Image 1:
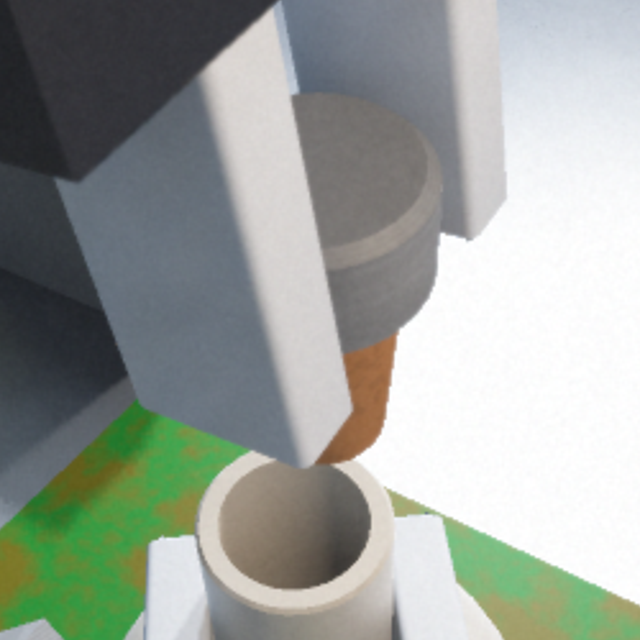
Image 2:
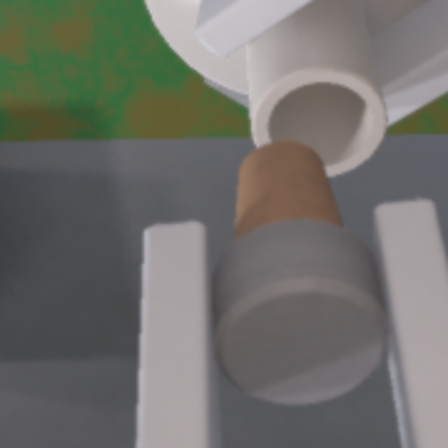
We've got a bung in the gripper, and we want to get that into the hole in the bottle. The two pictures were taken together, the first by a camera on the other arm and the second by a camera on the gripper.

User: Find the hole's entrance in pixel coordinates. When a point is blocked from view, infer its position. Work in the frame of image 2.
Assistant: x=320, y=125

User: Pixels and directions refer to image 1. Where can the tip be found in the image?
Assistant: x=324, y=413

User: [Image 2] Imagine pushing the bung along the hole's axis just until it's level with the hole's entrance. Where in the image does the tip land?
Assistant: x=277, y=129

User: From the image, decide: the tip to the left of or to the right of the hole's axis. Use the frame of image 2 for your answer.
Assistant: left

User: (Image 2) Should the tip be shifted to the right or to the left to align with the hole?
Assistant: right

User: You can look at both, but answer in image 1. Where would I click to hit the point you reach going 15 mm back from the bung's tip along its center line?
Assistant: x=316, y=293

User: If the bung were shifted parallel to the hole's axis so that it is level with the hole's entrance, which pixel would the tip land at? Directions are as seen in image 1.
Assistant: x=326, y=476

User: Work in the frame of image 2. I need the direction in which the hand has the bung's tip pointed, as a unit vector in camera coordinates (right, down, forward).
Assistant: [-0.07, -0.50, 0.86]

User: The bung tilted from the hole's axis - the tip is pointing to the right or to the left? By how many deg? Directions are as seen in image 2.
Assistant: 1° left

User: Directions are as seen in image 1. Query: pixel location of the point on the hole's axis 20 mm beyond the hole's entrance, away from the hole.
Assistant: x=282, y=377

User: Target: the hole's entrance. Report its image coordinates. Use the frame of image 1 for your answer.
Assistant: x=294, y=521

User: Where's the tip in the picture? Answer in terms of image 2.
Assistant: x=282, y=175

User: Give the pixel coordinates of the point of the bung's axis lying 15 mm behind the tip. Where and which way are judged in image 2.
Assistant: x=292, y=261

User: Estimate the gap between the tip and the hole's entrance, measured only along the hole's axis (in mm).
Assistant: 9.4
